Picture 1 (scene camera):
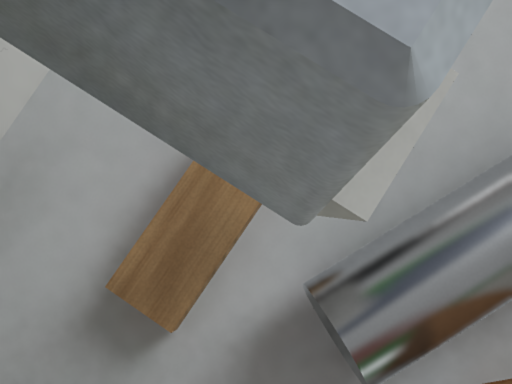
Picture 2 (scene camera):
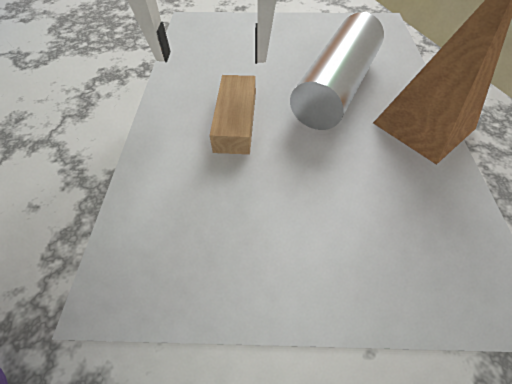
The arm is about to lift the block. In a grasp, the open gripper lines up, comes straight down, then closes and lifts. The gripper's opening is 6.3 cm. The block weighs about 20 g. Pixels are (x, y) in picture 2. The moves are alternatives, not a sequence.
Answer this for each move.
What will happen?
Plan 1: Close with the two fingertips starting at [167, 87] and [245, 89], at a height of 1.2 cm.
A finger hits the block on the way in.
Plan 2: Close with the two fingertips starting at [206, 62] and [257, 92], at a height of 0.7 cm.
A finger hits the block on the way in.
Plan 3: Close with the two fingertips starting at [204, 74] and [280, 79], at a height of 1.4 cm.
It's held firmly, and lifts cleanly.
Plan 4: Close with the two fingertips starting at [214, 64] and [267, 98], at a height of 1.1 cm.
It slips out as the fingers close.
